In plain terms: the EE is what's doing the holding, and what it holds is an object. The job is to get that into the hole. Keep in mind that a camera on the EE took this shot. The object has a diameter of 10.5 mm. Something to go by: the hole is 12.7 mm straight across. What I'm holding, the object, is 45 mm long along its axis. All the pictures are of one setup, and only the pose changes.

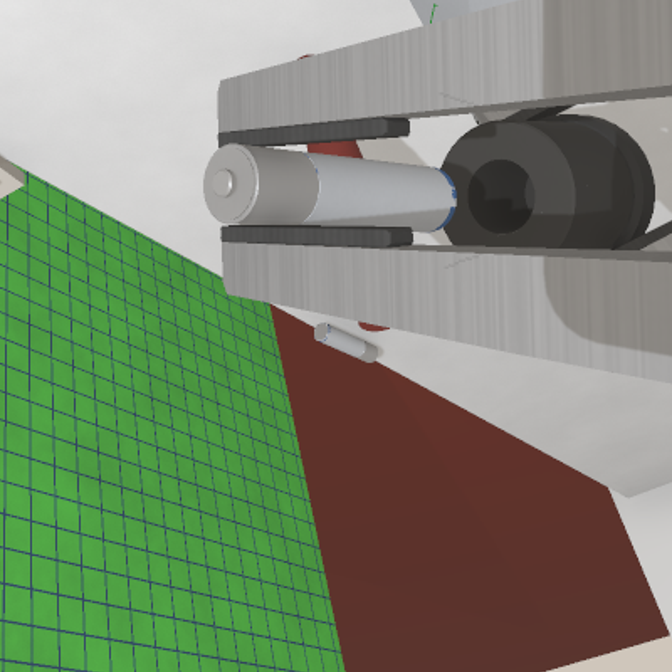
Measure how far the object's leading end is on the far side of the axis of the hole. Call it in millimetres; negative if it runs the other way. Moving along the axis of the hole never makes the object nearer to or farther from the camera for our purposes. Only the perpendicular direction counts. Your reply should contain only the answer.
2.1
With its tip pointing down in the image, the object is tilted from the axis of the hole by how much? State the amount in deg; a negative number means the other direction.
4
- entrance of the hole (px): [500, 196]

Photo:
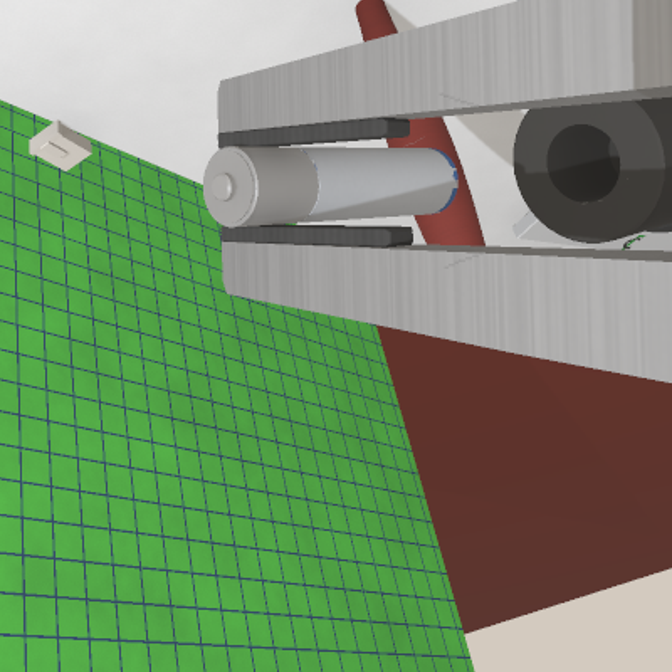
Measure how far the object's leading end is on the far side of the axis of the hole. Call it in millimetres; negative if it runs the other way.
13.2
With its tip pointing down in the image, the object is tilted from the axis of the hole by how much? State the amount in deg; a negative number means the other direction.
5
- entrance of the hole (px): [582, 163]

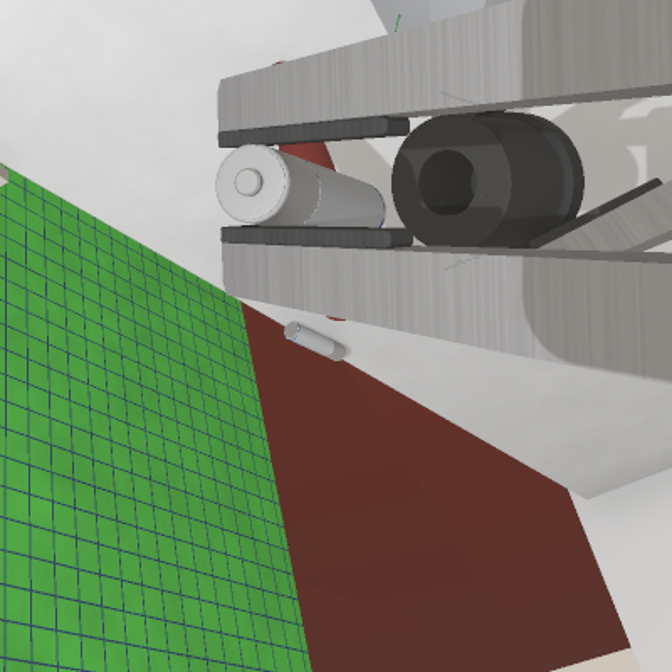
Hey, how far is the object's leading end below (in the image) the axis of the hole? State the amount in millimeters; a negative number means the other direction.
4.9
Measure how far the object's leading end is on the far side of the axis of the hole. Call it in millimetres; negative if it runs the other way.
-0.1
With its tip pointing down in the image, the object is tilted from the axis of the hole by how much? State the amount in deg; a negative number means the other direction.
6
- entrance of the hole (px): [446, 182]

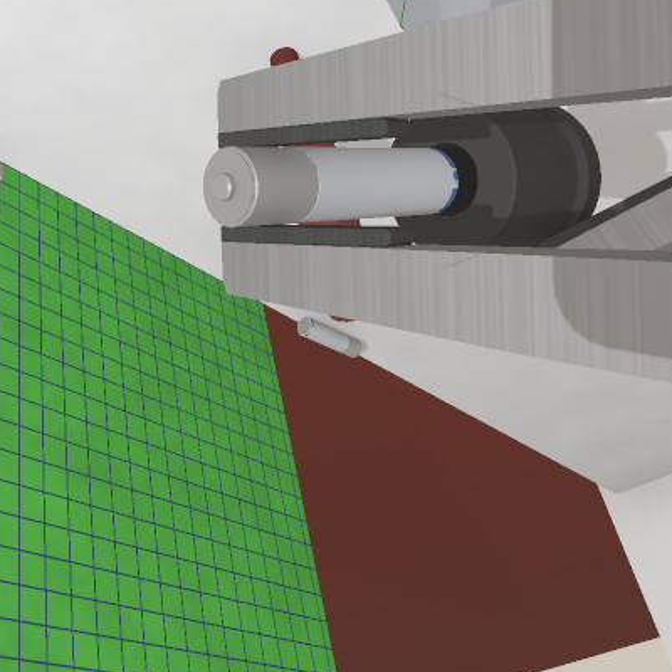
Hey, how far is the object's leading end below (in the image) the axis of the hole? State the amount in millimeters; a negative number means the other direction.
0.2
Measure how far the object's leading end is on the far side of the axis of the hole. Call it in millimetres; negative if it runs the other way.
-4.6
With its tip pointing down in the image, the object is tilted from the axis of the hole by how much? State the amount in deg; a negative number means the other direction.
0
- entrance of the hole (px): [445, 179]

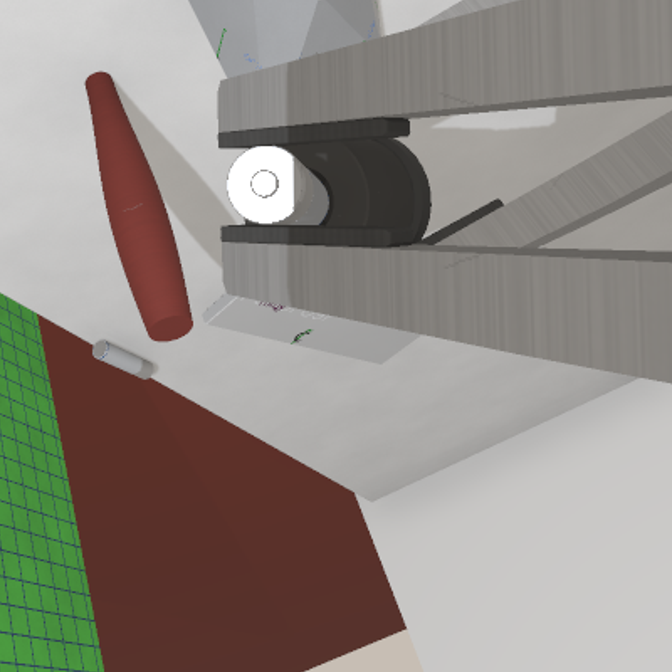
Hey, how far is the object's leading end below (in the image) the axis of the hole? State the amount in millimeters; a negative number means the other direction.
0.1
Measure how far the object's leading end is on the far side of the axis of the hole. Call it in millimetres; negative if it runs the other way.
-2.0
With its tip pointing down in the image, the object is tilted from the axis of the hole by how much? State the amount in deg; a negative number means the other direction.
3
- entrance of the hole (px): [302, 201]
